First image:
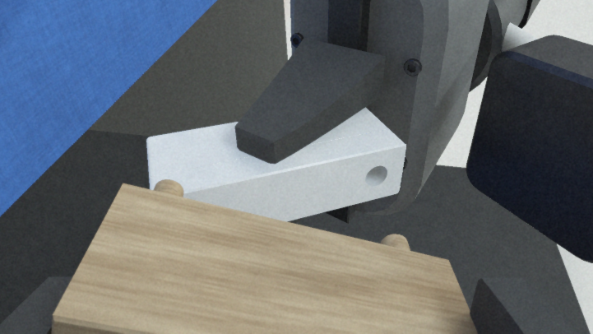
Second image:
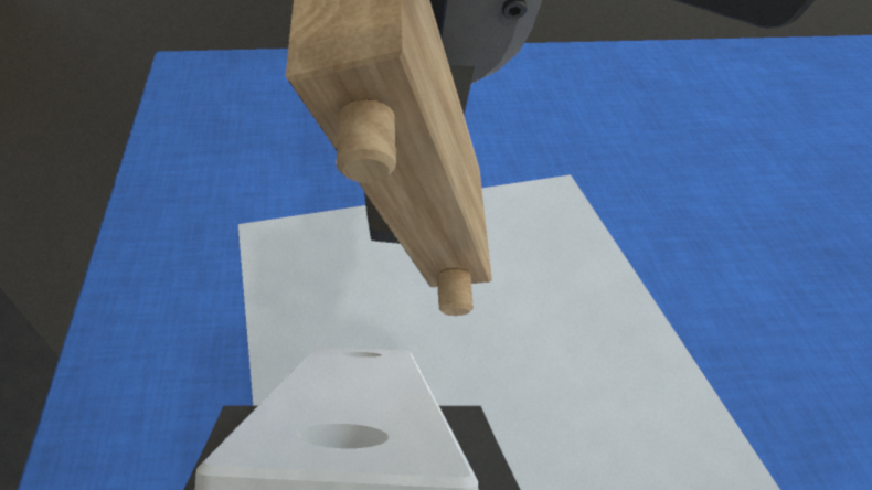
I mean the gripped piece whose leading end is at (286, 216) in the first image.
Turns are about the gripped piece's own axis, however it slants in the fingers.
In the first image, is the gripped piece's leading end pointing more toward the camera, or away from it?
Away

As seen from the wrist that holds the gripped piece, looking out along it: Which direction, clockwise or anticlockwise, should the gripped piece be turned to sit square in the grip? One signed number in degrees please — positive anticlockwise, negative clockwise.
+18

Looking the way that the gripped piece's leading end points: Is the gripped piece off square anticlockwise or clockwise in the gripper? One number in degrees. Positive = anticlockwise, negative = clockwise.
-18

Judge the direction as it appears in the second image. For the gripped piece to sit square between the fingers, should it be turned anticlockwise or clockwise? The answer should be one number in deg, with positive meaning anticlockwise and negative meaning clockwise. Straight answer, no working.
-18
